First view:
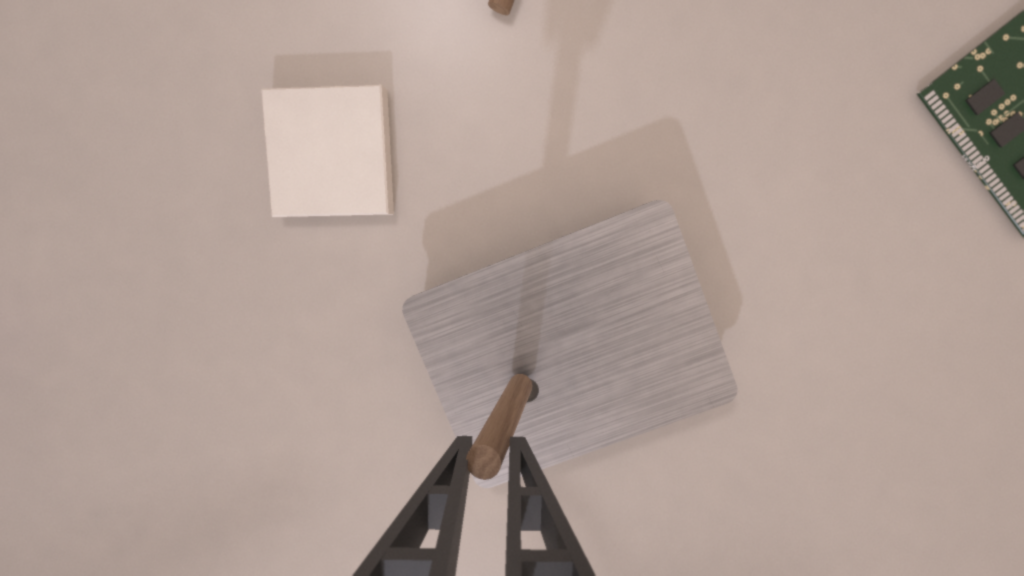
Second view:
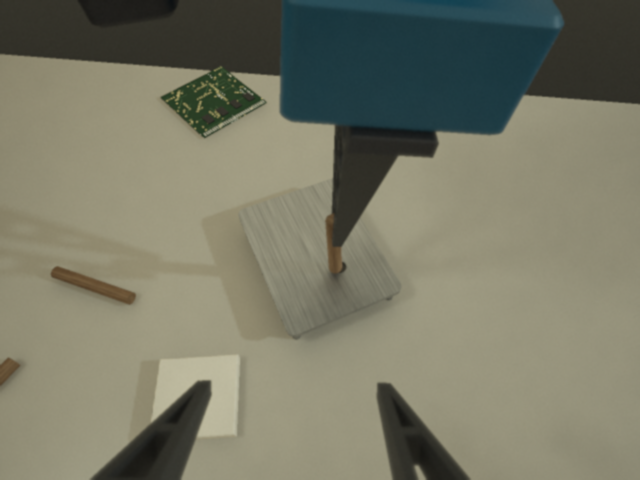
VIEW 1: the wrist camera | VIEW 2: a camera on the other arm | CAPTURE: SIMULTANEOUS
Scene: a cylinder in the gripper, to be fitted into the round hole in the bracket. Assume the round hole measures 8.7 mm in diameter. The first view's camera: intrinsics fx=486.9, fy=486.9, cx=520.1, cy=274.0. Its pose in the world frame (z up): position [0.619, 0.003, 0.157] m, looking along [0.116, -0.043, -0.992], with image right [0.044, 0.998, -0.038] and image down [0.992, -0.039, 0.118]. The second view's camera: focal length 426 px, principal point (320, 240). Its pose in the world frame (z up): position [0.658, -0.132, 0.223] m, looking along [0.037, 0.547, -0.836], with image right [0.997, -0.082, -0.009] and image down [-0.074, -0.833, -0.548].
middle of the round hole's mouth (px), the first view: (526, 390)
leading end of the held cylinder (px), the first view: (520, 385)
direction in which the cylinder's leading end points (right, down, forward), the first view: [0.15, -0.08, 0.99]
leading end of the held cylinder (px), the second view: (335, 267)
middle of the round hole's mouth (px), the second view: (339, 266)
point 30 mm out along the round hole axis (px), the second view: (341, 240)
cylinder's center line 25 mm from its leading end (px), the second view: (334, 249)
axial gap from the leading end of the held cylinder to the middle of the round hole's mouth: 3 mm
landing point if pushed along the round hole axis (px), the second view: (335, 269)
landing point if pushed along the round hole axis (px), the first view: (520, 382)

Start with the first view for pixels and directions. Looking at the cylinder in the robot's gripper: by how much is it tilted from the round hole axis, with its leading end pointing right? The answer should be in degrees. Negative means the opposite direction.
6.3

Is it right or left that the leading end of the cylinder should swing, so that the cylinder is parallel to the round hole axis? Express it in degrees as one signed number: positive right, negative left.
-6.3

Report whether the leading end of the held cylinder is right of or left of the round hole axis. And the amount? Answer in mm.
left, 2 mm

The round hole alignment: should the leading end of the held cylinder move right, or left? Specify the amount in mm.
right, 2 mm

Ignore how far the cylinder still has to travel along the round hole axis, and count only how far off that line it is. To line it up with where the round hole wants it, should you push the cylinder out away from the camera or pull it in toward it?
Push out

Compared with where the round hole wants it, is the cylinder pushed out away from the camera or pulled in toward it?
Pulled in

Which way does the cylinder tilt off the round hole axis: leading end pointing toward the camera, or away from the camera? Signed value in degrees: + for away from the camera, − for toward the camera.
1.8
